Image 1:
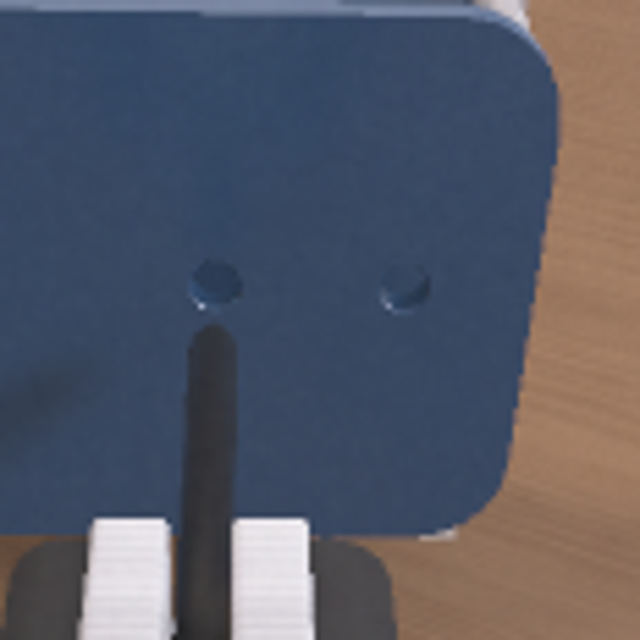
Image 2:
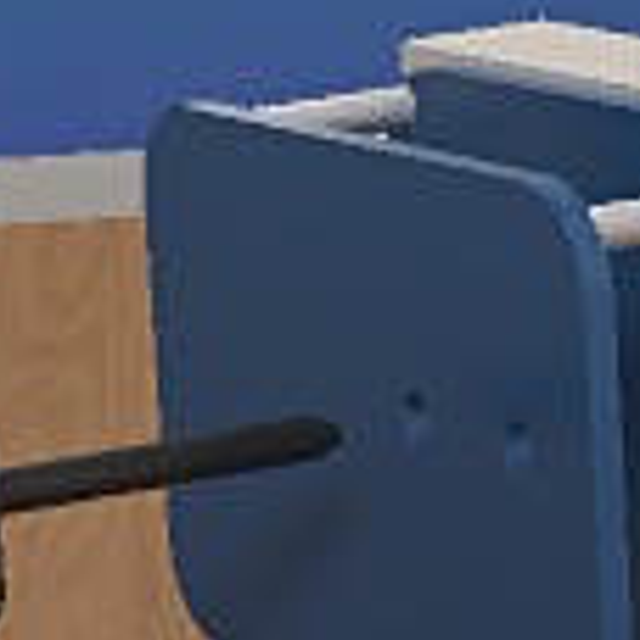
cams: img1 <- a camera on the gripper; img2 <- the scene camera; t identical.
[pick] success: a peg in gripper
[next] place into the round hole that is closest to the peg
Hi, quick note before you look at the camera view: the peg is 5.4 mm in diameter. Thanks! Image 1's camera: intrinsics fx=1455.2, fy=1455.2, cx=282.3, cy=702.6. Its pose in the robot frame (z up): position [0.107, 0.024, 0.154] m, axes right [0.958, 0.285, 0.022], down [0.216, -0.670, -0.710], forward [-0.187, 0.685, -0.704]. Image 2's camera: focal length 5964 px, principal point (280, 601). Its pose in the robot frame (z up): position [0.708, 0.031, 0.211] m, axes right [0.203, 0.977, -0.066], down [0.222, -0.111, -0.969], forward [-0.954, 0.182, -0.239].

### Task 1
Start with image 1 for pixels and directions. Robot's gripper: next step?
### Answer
It's lined up and straight, so slide it straight in.
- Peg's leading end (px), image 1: (213, 333)
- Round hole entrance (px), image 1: (214, 286)
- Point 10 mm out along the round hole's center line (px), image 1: (213, 330)
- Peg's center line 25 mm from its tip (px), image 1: (209, 463)
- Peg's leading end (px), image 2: (335, 433)
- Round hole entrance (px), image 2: (416, 418)
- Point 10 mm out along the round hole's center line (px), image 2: (340, 432)
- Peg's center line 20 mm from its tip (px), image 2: (180, 460)
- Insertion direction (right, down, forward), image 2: [0.87, -0.17, 0.46]
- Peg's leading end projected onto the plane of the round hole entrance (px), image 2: (416, 418)
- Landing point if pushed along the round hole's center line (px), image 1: (215, 286)
